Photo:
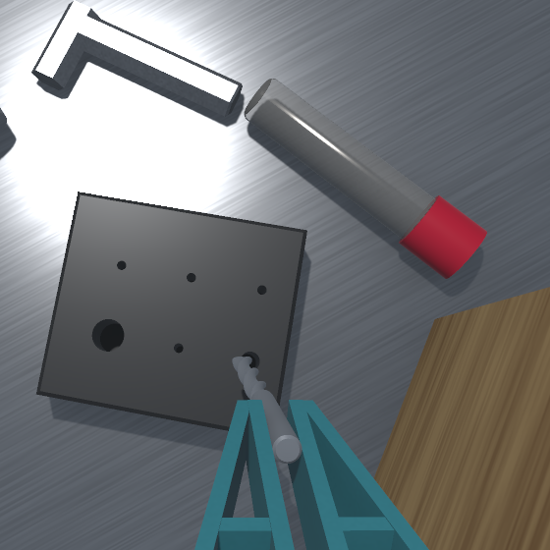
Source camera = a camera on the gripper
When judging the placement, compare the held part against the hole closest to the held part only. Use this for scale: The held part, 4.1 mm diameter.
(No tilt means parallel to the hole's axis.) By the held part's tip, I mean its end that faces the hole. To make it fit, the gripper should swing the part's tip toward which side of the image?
Right
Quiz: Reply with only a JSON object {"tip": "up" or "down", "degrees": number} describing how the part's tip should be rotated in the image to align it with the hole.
{"tip": "down", "degrees": 14}
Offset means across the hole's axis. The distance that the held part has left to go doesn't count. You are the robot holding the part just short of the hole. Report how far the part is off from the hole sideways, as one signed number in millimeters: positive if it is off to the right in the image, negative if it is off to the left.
-3 mm
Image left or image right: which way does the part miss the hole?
Image left
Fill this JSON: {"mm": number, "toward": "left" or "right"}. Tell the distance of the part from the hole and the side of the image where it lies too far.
{"mm": 3, "toward": "left"}
